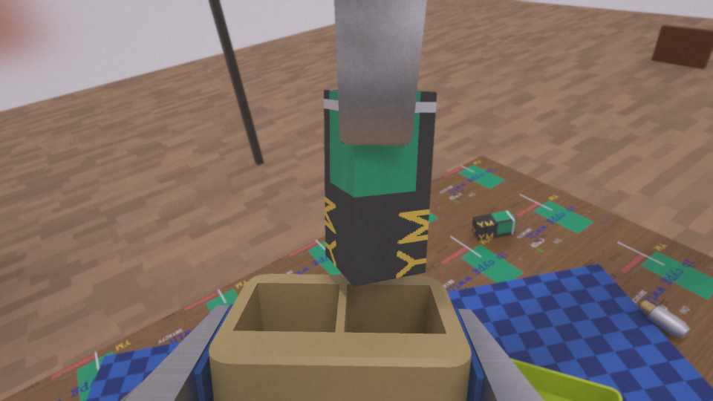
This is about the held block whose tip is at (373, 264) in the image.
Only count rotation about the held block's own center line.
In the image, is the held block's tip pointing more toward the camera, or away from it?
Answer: Away
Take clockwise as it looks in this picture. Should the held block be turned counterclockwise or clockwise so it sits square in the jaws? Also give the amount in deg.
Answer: Clockwise, 24°
